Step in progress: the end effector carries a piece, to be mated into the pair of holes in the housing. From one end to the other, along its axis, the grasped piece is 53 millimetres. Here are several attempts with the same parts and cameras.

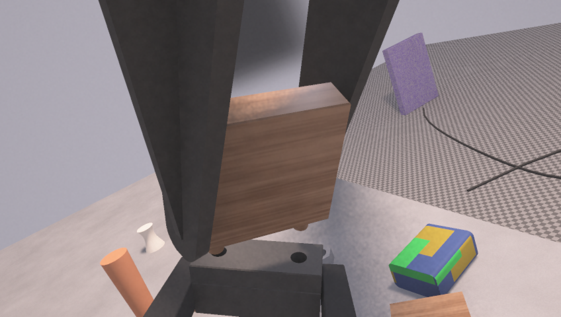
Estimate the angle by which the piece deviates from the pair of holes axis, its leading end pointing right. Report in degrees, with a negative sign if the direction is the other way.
-2
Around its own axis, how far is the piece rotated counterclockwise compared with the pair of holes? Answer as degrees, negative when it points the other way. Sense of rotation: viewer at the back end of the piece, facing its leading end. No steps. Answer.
+28
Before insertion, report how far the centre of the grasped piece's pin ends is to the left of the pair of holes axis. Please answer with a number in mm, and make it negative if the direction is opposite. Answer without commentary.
-0.5
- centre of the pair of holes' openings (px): (258, 254)
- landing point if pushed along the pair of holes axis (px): (260, 268)
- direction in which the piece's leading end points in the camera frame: [-0.05, 0.75, 0.65]

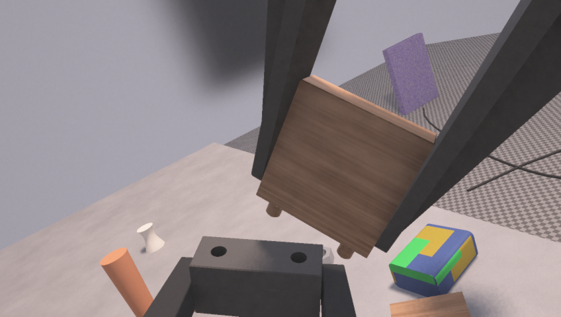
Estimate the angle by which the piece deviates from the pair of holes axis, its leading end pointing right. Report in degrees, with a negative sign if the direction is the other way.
-20
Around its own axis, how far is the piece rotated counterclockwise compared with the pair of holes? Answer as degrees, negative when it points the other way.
-18
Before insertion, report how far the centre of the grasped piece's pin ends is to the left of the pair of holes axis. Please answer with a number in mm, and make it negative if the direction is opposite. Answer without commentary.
-18.0
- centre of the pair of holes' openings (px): (258, 254)
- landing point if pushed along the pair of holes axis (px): (306, 248)
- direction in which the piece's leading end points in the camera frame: [-0.33, 0.83, 0.45]
